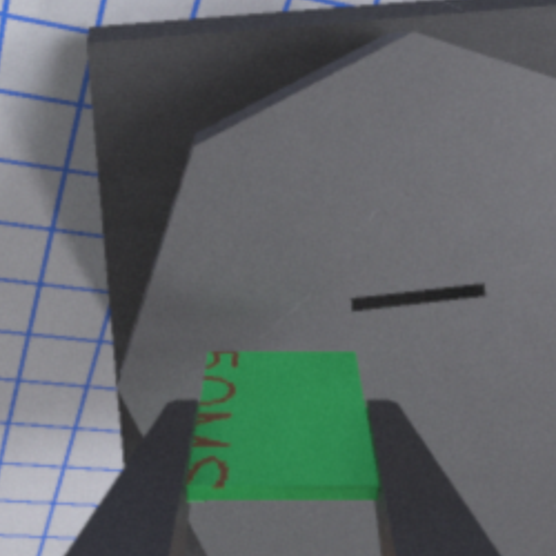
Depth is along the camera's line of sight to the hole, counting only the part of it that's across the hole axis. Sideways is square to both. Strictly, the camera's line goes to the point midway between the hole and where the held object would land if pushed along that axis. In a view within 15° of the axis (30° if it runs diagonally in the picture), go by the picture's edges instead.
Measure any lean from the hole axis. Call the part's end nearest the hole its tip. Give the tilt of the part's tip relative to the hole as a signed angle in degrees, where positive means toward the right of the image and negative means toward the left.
+9°
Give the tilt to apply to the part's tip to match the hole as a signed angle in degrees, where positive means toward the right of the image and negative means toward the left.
-9°
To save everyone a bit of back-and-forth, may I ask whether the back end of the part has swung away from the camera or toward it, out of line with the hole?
Away
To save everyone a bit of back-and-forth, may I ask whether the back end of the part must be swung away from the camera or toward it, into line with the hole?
Toward
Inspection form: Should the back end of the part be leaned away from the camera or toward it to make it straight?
The back end should be leaned 6° toward the camera.
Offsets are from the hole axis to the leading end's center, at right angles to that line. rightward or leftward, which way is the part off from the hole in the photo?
leftward
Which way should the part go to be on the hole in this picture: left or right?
right
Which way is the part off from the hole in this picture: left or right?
left
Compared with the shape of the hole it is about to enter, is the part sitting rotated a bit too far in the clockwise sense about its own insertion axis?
Yes
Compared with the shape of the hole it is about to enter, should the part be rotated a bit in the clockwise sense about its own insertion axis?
No
